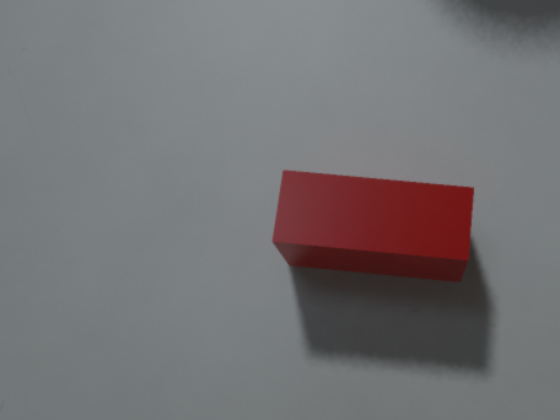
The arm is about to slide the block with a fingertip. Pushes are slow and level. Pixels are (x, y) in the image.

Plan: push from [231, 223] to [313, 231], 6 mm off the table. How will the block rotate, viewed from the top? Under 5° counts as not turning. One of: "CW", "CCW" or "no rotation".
no rotation

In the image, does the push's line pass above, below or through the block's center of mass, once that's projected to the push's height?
Through it

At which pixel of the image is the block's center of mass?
[376, 228]

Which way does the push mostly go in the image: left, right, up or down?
right
